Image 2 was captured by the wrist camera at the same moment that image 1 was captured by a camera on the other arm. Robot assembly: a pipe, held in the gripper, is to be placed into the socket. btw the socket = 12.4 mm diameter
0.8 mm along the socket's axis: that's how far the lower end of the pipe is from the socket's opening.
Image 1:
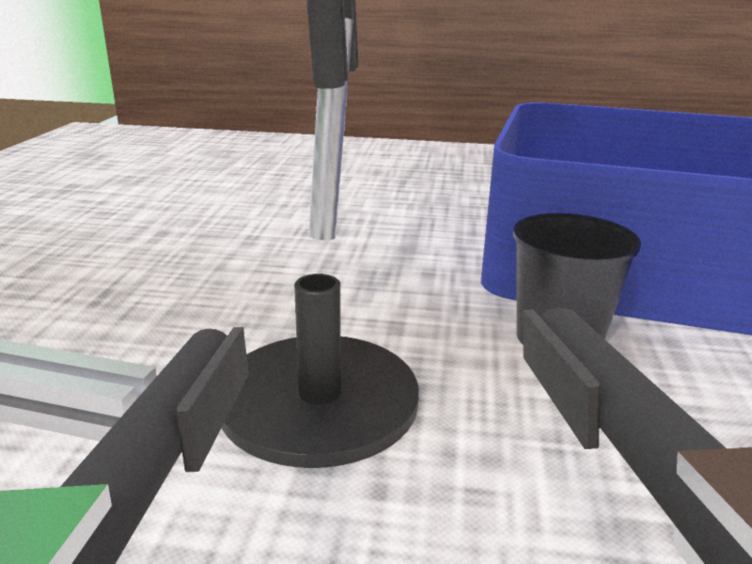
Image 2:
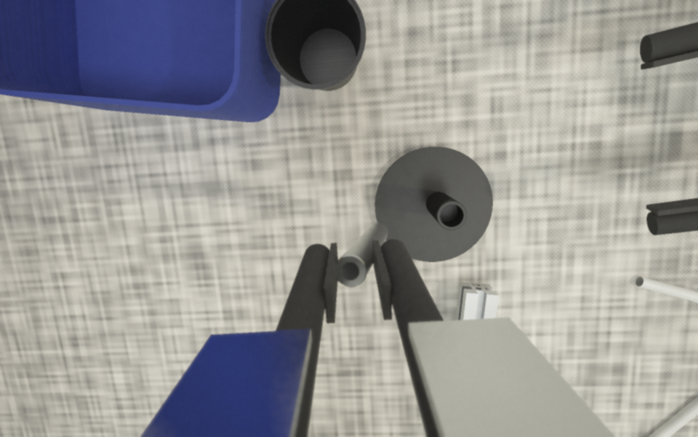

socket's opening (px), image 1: (317, 282)
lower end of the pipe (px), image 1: (322, 236)
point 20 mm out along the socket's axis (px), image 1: (316, 228)
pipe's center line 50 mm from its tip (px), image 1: (331, 105)
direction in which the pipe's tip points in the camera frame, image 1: [-0.10, 0.93, 0.35]
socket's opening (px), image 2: (451, 215)
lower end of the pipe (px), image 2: (377, 232)
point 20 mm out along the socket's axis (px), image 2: (460, 223)
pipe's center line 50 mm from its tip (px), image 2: (364, 251)
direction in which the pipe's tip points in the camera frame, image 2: [0.18, -0.13, 0.97]
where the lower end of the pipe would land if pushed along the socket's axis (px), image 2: (377, 232)
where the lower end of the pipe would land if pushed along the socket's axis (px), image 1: (322, 238)

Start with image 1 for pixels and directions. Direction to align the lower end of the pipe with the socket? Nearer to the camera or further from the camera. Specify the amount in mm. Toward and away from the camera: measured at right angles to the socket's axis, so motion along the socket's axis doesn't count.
nearer, 40 mm

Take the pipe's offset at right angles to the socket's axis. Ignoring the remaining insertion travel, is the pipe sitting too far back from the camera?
Yes.

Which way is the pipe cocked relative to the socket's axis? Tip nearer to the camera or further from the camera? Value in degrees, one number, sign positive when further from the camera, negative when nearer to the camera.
-5

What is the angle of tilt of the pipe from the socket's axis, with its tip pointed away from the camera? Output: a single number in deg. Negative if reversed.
-5

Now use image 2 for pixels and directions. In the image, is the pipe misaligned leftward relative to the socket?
Yes

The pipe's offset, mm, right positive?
-39 mm

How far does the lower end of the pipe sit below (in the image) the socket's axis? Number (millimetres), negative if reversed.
9

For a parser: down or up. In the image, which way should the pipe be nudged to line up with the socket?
up
